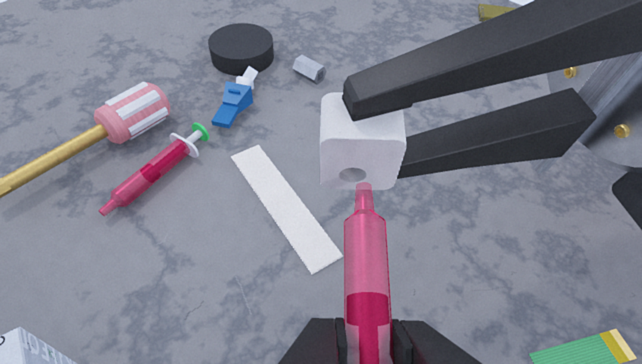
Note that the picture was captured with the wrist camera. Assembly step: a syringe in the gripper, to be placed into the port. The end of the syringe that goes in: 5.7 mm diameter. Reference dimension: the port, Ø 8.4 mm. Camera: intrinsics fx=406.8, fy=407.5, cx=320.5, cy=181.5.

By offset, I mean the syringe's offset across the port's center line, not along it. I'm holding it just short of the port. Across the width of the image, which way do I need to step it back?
To the left.

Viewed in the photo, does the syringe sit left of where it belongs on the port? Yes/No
No

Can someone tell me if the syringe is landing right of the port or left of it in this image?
It's landing right of it.

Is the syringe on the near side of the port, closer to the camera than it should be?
Yes

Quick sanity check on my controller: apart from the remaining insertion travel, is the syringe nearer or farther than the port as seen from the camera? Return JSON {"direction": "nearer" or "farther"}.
{"direction": "nearer"}

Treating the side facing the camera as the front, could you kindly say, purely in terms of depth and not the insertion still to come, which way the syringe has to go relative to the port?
Toward the back
